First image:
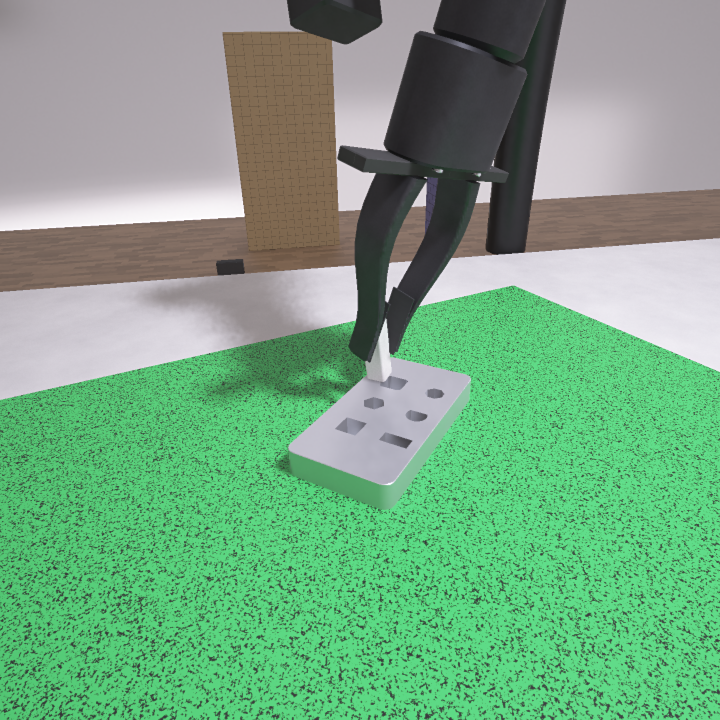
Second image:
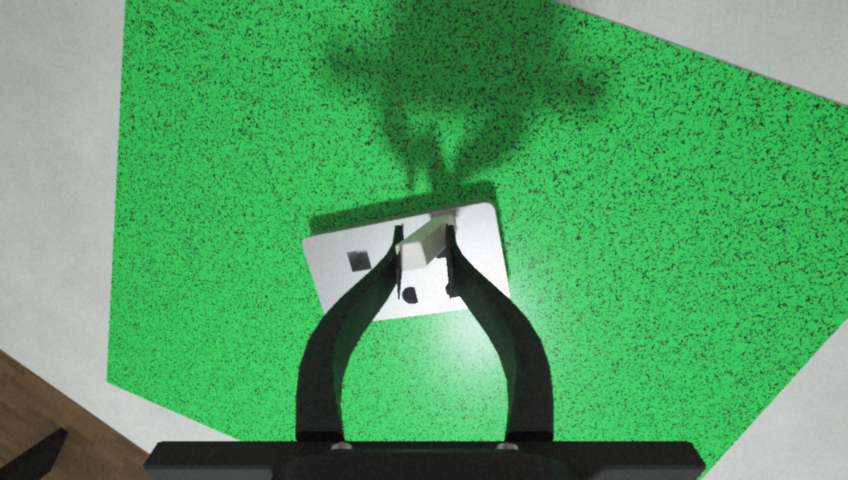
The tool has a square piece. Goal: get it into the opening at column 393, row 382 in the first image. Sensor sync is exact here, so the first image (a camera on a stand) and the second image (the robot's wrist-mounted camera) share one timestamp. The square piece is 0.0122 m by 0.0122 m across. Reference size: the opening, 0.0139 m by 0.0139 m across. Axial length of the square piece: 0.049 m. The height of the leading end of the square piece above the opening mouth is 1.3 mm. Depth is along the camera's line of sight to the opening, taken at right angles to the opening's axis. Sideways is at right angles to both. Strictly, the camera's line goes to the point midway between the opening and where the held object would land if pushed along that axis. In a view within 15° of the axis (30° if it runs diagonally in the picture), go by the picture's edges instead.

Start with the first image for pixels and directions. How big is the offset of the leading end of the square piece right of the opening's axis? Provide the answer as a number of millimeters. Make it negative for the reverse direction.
-8.7
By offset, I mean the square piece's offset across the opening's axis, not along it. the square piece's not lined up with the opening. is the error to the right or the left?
to the left
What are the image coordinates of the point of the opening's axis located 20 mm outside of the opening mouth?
(394, 353)
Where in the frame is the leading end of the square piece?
(379, 375)
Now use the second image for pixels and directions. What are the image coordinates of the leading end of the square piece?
(444, 226)
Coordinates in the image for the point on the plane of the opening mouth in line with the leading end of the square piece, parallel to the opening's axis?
(445, 225)
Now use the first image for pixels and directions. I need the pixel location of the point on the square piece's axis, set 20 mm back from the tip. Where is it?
(376, 348)
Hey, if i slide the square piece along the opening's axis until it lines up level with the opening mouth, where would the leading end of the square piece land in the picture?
(379, 376)
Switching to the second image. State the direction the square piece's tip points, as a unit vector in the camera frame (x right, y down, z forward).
[0.34, -0.31, 0.89]
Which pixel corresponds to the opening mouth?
(444, 245)
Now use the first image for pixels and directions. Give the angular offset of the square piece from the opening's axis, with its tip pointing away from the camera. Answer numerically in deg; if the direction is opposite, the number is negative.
10
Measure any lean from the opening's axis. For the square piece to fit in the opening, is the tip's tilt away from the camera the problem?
Yes
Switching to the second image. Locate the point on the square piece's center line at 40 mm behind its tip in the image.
(418, 249)
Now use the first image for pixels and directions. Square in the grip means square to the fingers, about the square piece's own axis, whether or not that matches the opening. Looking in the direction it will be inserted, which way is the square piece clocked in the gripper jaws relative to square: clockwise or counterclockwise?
Counterclockwise
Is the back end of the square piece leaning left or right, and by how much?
Left, 5°
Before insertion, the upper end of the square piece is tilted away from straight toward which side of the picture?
Left
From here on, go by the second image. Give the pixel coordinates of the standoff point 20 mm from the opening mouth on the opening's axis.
(440, 257)
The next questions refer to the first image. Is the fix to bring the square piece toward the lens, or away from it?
Toward the lens, 7.4 mm.
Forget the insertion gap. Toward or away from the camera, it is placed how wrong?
Too far away from the camera
